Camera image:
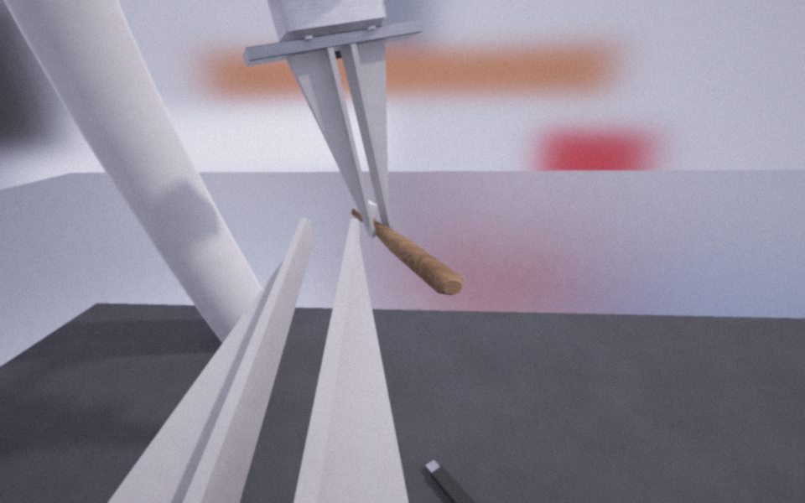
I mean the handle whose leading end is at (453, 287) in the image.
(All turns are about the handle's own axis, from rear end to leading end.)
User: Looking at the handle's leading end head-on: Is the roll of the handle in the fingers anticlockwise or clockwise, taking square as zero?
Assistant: clockwise
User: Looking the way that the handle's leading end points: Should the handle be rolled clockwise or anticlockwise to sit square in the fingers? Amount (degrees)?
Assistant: 29° clockwise
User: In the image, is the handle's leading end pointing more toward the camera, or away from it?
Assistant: toward
